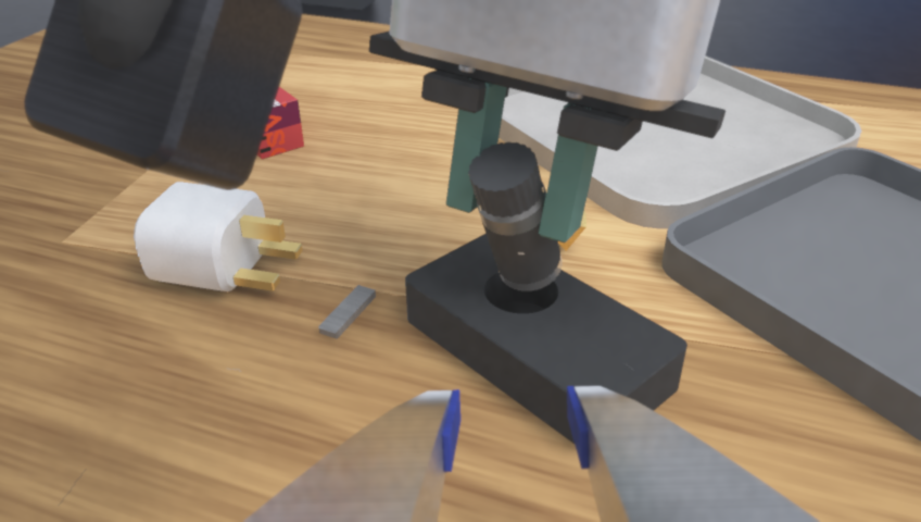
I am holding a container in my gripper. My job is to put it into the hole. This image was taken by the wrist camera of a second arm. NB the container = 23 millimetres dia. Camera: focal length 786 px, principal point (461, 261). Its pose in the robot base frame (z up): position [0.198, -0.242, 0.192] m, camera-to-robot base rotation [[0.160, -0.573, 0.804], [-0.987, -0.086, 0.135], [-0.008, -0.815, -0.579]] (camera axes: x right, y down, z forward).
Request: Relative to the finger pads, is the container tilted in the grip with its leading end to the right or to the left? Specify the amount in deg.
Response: 9° right
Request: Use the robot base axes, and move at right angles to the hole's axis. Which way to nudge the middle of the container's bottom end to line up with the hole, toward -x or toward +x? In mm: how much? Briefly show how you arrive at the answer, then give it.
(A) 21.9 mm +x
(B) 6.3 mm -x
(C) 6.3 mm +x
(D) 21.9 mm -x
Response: Move to the right ≈ -3.3 mm, along [0.06, -1.00, 0.00]
Move further from the camera ≈ -6.1 mm, along [1.00, 0.06, 0.00]
x: -3.3 × 0.06 + -6.1 × 1.0 = -6.3 mm
So: B
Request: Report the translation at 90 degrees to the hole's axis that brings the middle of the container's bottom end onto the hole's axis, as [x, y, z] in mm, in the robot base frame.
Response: [-6.3, 2.9, 0.0]
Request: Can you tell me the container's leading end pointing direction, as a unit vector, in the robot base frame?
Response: [0.28, -0.19, -0.94]
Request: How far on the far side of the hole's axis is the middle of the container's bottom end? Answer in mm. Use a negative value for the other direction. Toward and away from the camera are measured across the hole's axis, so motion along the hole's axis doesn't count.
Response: 6.1
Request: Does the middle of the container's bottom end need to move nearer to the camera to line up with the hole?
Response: Yes
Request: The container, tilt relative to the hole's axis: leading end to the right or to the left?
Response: Right
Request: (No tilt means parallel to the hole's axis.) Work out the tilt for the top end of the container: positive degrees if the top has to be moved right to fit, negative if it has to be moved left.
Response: +12°
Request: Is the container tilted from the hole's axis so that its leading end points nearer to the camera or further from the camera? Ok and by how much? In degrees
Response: 16° further
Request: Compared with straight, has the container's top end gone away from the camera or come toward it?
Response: Toward
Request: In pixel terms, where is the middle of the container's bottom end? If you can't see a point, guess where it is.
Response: (531, 268)
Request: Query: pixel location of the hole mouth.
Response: (521, 290)
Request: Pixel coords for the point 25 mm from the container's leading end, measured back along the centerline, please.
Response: (518, 223)
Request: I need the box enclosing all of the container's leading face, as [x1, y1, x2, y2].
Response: [505, 248, 557, 289]
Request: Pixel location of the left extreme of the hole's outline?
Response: (483, 288)
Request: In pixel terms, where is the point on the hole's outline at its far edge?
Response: (522, 268)
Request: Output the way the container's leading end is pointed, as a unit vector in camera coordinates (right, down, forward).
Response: [0.24, 0.62, 0.74]
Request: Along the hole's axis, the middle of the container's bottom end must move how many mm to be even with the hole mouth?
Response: 5.3 mm
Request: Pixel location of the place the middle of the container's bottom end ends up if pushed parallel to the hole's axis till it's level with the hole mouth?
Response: (530, 280)
